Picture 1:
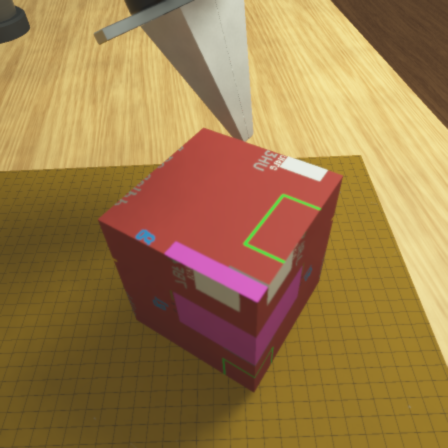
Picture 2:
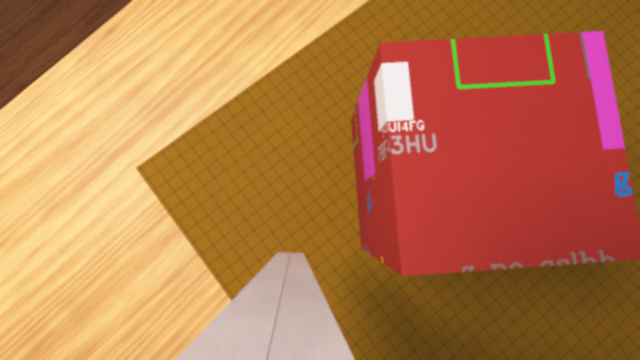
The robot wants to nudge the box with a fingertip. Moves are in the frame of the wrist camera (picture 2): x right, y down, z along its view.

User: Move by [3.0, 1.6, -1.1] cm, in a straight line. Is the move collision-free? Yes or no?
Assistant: Yes

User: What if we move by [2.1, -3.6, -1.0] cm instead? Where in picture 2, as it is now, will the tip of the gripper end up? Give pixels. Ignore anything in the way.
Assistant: [339, 175]

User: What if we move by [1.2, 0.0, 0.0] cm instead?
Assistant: [317, 258]

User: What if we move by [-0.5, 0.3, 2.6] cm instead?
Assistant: [285, 250]

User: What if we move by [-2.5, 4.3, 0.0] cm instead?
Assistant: [234, 354]

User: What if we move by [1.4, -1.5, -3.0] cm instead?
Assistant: [322, 238]

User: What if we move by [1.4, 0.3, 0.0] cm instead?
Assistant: [322, 264]
